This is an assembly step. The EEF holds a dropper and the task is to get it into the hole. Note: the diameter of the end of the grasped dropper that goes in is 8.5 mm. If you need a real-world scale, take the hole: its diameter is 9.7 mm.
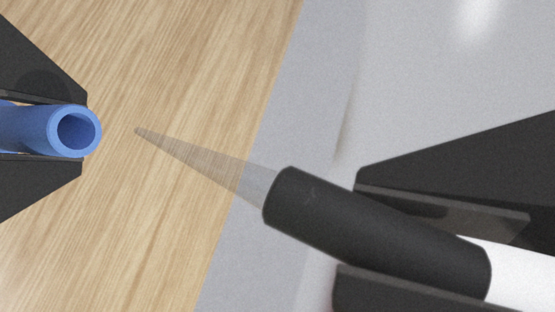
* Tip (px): (136, 130)
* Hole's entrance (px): (77, 131)
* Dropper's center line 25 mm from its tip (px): (232, 173)
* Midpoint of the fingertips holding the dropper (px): (345, 234)
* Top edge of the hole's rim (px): (77, 112)
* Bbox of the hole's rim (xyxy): [57, 112, 95, 149]
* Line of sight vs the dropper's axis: 51°
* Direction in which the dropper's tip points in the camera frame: [-0.89, -0.38, 0.24]
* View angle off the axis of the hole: 31°
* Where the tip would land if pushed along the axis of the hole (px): (72, 128)

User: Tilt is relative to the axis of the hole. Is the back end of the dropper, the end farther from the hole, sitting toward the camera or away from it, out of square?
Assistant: Away from it

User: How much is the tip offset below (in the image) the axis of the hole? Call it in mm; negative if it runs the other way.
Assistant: -1

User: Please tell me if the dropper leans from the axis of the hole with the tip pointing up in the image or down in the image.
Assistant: Up

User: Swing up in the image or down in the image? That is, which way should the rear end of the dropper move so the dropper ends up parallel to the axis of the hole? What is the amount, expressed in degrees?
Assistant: 19° up

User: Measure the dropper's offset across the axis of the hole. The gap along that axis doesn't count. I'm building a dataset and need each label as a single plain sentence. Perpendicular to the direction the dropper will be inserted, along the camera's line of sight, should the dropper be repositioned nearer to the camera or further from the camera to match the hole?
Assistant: It should be repositioned further from the camera.
